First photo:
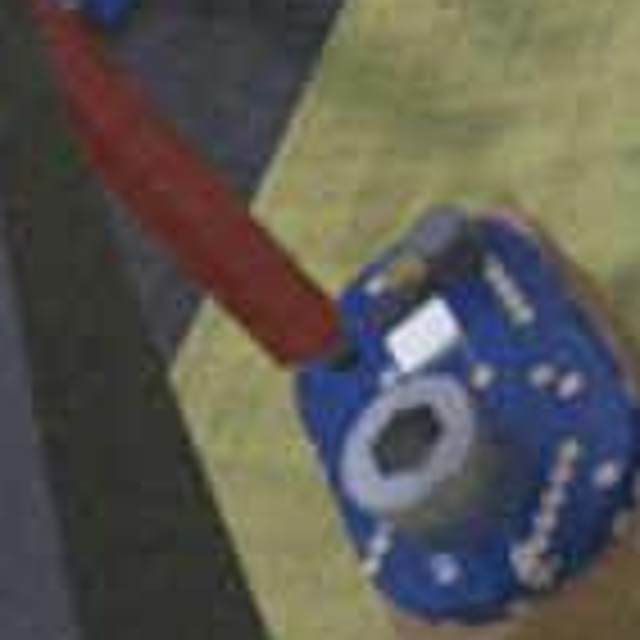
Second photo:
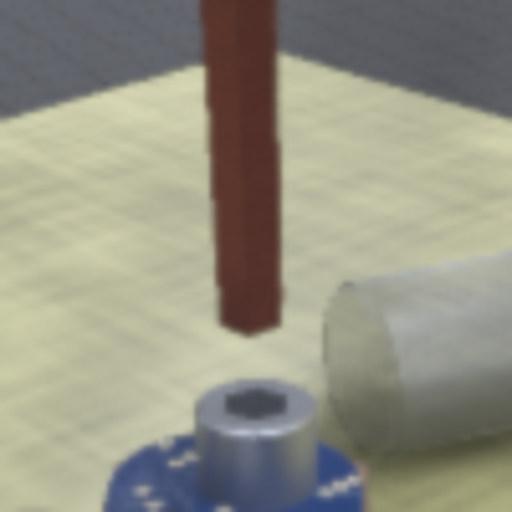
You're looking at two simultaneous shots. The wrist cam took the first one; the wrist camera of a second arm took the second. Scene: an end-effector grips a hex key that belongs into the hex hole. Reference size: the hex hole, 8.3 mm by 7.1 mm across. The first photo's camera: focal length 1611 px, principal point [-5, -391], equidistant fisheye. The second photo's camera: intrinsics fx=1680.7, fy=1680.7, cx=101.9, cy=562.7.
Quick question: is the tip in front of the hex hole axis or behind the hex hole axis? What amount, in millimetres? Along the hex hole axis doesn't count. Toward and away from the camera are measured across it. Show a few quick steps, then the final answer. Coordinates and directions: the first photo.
The first photo: tip at [314, 341], hex hole at [406, 439]
The second photo: tip at [251, 317], hex hole at [255, 404]
Let g be the gap along the axis, d the offset away from the first photo's camera, and s the offset downward in the first photo
s ≈ -1.3 mm
In the first photo it looks 11.8 mm out along the axis: 0.71 g + 0.7 d = 11.8
In the second photo it looks 9.3 mm out along the axis: 0.89 g - 0.45 d + 0.1 s = 9.3
Solving: g = 12.6 mm, d = 4.0 mm
Final answer: 4.0 mm behind
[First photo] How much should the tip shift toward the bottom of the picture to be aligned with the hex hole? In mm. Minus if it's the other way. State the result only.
1.3
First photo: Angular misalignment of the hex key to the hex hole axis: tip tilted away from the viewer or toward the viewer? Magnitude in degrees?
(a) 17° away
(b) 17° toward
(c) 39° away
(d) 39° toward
b
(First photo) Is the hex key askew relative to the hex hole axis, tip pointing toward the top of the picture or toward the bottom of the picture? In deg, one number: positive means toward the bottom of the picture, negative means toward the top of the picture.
5
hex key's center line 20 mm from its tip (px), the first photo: [163, 181]
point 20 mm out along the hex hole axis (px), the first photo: [275, 329]
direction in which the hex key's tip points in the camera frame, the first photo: [0.66, 0.75, -0.08]
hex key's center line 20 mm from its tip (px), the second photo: [245, 166]
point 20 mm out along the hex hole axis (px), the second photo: [254, 237]
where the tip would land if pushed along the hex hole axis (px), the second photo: [252, 421]
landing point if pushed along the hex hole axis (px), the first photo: [393, 409]
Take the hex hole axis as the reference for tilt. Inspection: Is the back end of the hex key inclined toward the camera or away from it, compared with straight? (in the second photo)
The back end is inclined 18° toward the camera.
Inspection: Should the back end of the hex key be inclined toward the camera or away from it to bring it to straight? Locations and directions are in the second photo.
The back end should be inclined 18° away from the camera.
